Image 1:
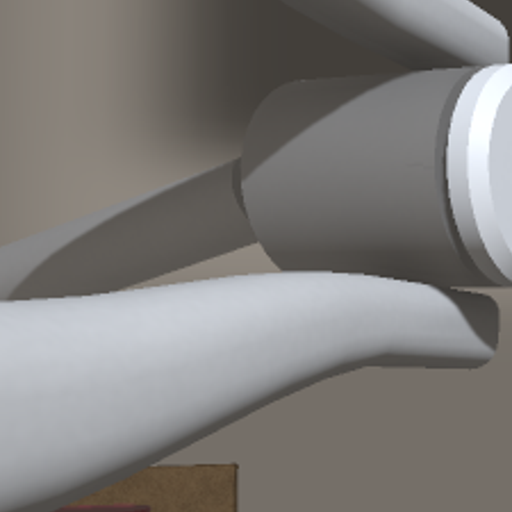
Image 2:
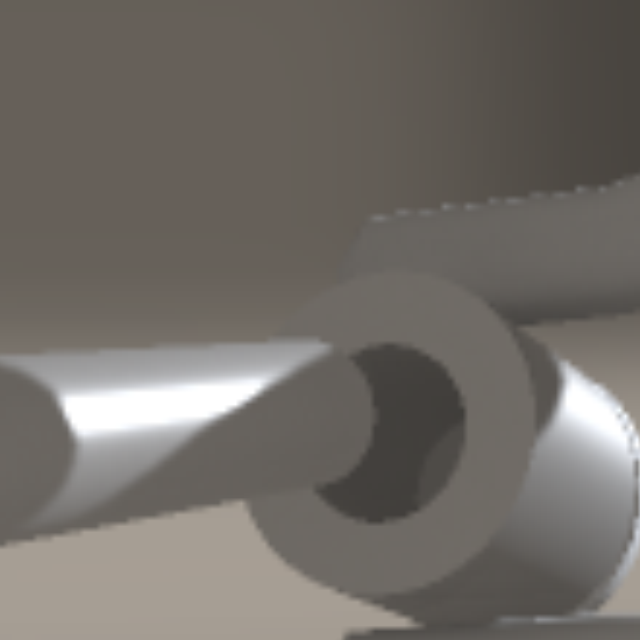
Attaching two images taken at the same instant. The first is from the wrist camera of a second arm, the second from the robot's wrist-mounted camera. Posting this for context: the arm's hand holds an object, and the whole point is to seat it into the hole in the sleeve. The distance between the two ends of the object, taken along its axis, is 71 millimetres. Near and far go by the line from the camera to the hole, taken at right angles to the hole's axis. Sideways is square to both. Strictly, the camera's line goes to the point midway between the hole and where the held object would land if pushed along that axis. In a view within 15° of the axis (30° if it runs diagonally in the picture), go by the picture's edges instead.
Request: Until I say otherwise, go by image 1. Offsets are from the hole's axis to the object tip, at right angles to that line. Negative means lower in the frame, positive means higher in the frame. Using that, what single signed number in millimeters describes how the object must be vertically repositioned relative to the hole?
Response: +0.7 mm
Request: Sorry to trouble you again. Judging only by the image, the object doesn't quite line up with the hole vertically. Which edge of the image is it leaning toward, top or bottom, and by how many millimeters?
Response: Bottom, 0.7 mm
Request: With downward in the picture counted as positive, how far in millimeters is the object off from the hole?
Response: +0.7 mm
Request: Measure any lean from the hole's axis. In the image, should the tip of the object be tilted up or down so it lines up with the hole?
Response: down
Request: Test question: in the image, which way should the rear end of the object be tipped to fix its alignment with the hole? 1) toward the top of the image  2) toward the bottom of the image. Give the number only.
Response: 1
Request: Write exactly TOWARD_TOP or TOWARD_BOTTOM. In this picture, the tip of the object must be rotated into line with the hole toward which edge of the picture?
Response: TOWARD_BOTTOM
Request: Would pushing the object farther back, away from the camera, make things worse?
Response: Yes
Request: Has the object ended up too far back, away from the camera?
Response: Yes
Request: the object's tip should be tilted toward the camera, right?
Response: yes
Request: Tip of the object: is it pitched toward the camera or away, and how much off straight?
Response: Away, 4.1°
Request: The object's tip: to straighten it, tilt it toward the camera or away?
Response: Toward, by 4.1°.
